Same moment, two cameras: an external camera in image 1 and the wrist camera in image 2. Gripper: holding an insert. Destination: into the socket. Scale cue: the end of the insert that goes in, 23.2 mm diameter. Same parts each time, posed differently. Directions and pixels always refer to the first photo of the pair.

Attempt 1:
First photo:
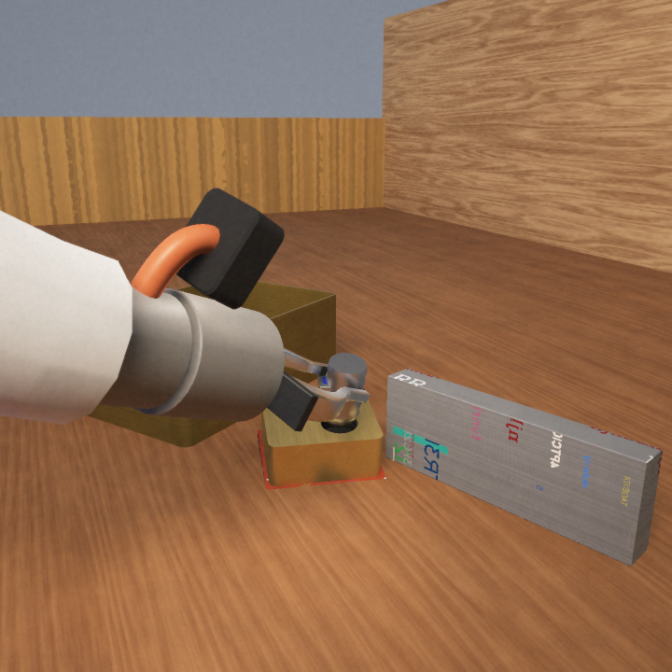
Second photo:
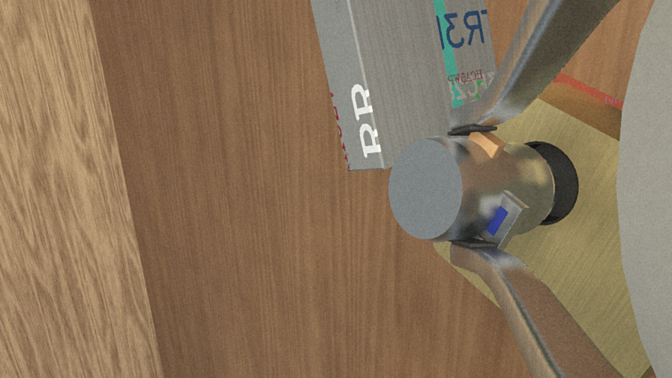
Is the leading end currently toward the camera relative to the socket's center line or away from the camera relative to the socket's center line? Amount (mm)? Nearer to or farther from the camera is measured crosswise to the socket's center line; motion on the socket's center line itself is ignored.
away, 1.9 mm
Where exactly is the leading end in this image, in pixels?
[339, 419]

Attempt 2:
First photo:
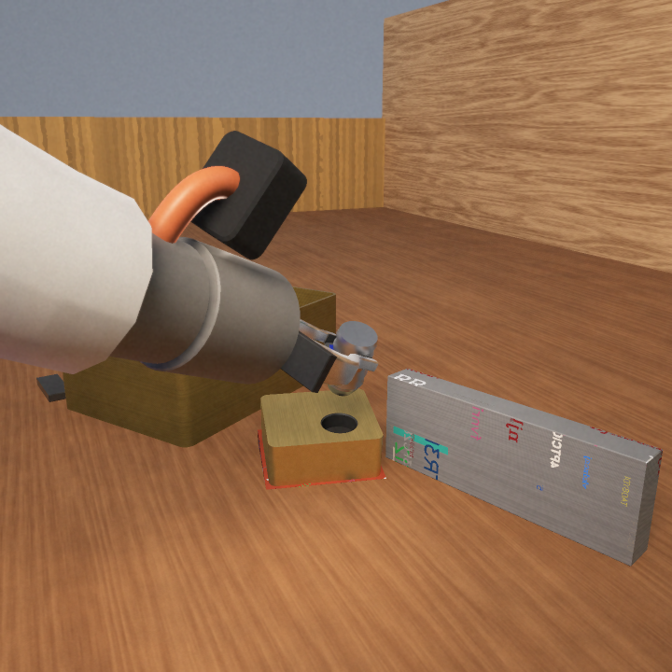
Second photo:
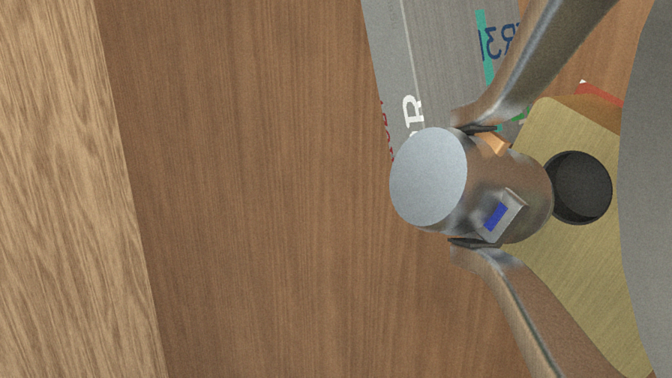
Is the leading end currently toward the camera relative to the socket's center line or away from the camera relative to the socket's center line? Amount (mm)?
0.0 mm
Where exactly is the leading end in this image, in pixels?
[340, 386]

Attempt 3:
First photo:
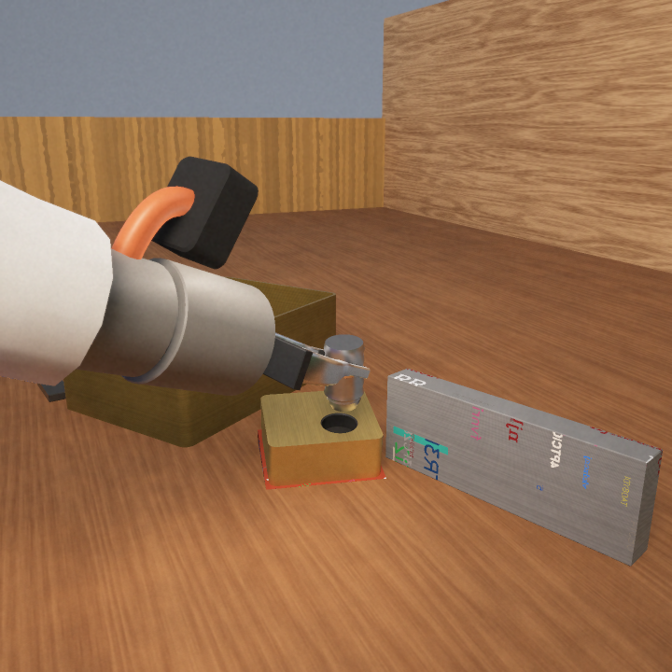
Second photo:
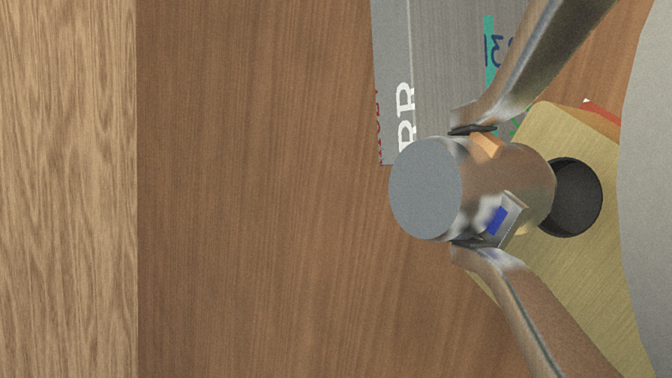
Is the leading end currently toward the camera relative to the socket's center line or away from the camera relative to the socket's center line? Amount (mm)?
toward, 0.3 mm
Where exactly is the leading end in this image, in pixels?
[343, 405]

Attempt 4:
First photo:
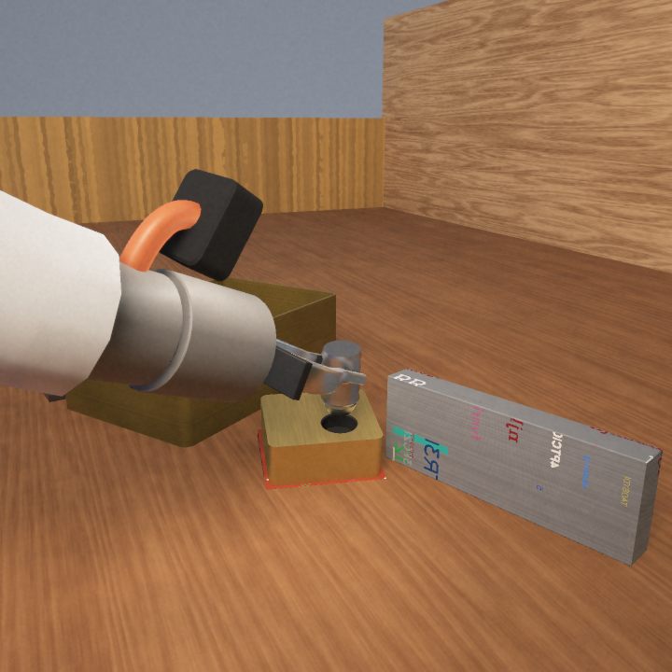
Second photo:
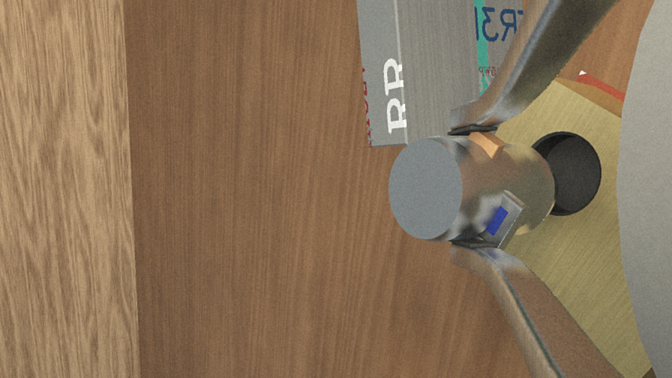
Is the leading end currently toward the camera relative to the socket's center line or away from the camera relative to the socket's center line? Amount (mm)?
away, 6.7 mm
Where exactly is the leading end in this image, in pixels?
[339, 409]

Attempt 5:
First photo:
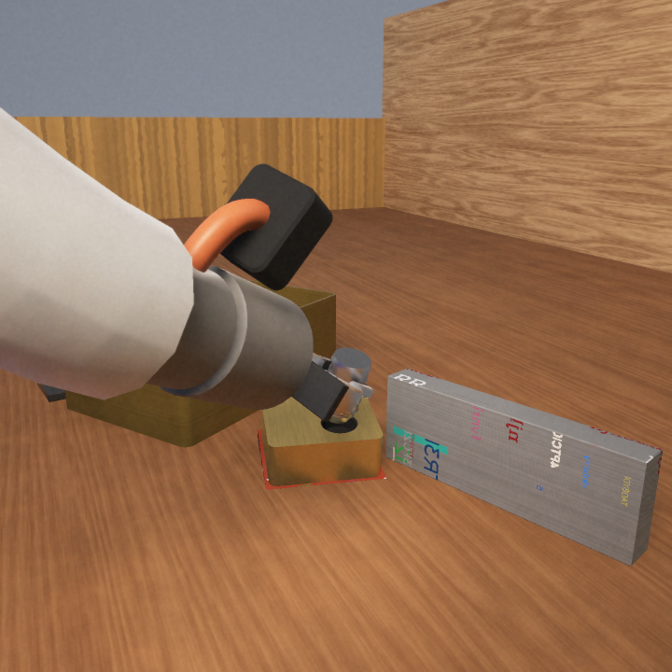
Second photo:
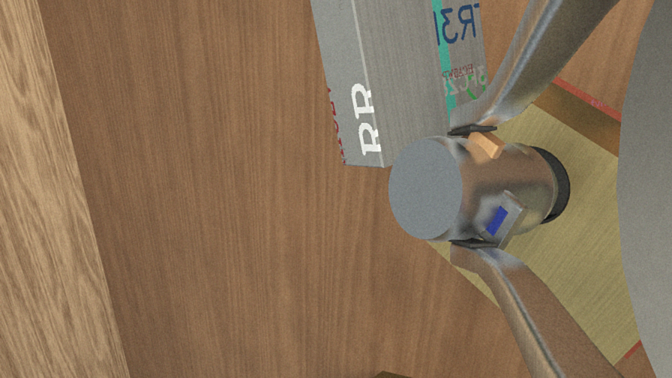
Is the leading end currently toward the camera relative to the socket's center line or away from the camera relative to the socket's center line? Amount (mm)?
toward, 3.9 mm
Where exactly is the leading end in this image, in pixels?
[335, 415]
